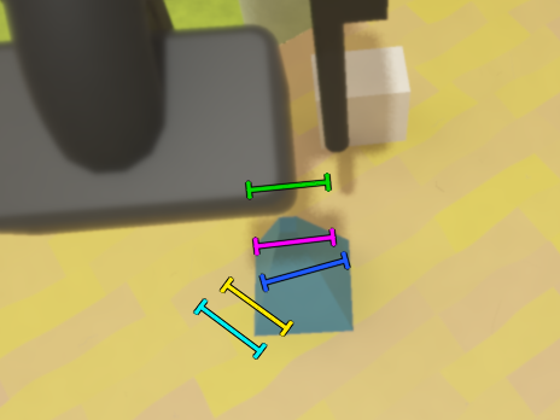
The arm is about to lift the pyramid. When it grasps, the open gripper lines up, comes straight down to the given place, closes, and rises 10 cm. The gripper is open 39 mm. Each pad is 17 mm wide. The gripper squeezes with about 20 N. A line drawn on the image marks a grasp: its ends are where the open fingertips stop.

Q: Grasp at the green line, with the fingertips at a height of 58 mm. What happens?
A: The fingers miss it, and close on air.
